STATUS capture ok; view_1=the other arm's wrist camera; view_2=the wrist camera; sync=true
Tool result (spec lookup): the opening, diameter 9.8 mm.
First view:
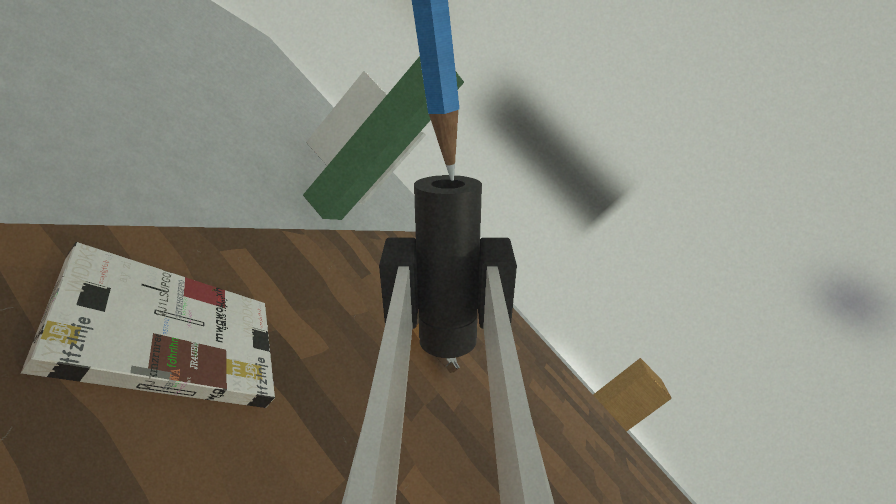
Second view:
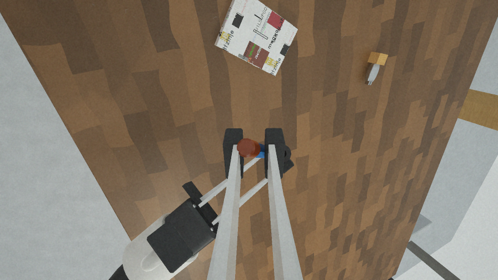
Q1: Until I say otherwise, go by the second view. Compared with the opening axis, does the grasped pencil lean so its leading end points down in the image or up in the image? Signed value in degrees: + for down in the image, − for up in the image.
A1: 1
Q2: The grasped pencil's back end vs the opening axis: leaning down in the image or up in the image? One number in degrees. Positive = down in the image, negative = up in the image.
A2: -1
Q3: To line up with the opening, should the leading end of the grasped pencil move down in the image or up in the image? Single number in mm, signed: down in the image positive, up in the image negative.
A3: -1.6
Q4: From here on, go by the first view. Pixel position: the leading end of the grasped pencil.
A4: (452, 179)
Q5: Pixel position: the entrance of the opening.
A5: (447, 183)
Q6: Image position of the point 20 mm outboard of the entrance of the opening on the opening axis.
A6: (447, 111)
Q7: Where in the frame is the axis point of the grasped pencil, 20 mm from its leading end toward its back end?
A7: (443, 108)
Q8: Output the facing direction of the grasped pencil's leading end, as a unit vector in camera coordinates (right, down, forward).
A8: [0.12, 0.84, 0.53]
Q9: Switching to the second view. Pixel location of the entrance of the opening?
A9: (281, 153)
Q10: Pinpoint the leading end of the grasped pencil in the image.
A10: (281, 155)
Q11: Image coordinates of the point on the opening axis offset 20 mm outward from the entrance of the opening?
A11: (282, 153)
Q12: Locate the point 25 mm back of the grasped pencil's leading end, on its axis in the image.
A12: (278, 154)
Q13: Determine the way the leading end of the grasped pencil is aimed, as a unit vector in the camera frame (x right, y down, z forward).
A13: [0.26, 0.09, 0.96]
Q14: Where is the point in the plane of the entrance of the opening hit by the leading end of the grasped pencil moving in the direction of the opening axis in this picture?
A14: (281, 155)
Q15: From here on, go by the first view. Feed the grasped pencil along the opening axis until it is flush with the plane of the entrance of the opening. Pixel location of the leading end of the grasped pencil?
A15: (452, 184)
